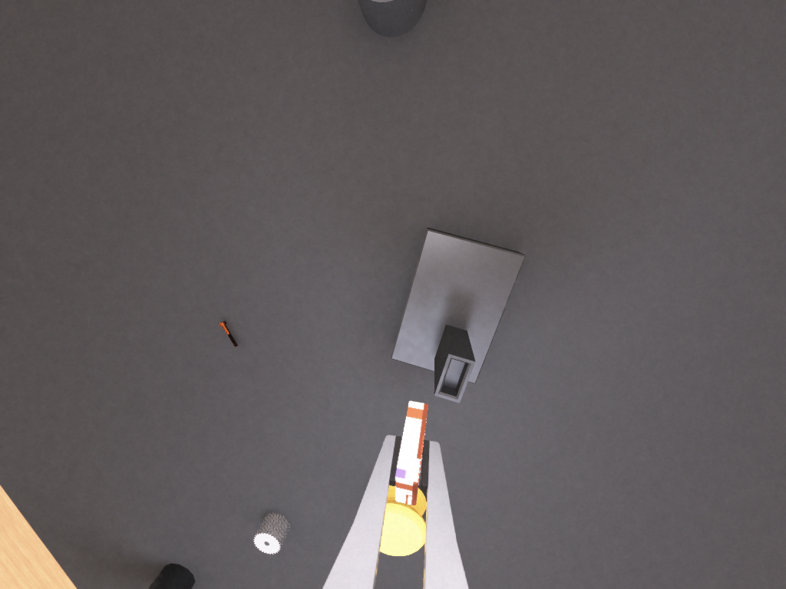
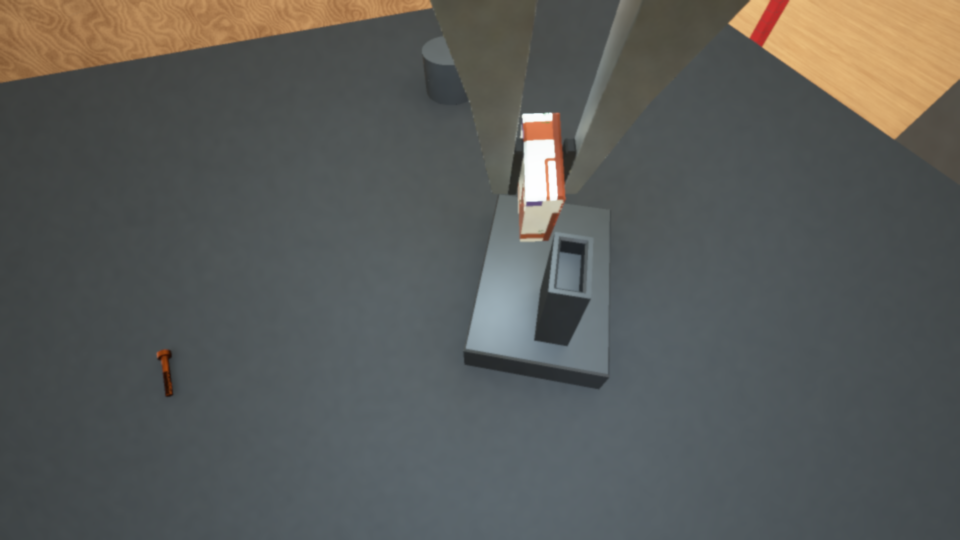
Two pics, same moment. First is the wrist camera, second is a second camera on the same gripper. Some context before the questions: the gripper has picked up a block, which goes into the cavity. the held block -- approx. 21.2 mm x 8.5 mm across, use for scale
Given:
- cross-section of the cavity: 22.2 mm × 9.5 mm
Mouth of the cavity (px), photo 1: (454, 379)
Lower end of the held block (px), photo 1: (417, 414)
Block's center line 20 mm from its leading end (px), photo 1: (411, 458)
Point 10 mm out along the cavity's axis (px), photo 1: (455, 389)
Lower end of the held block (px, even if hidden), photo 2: (532, 208)
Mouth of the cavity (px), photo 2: (571, 263)
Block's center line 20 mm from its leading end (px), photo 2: (538, 179)
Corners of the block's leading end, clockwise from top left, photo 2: (519, 178), (542, 177), (546, 239), (521, 240)
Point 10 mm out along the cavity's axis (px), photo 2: (577, 247)
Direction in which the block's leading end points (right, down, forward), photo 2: [0.05, 0.21, 0.98]
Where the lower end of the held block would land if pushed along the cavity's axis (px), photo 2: (522, 267)
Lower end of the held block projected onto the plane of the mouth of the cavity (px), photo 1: (421, 377)
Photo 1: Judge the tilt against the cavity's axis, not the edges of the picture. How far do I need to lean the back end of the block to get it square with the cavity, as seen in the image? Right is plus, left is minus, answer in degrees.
5°
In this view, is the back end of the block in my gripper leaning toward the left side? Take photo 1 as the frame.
Yes
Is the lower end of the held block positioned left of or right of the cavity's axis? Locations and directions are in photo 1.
Left
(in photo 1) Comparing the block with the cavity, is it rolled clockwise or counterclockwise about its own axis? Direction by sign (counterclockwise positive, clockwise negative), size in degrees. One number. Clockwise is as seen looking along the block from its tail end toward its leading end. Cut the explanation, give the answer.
11
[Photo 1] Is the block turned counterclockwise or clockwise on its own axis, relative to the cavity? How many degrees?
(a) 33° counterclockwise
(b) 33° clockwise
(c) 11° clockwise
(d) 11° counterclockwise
d
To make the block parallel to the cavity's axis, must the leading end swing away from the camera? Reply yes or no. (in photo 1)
Yes
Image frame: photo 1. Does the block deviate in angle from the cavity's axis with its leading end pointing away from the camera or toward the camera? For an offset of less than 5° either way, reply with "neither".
Toward
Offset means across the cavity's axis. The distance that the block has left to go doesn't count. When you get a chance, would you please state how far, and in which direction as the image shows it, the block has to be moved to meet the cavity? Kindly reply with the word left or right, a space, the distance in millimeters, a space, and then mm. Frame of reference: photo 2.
right 17 mm
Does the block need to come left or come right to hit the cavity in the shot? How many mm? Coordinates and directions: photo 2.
Right, 17 mm
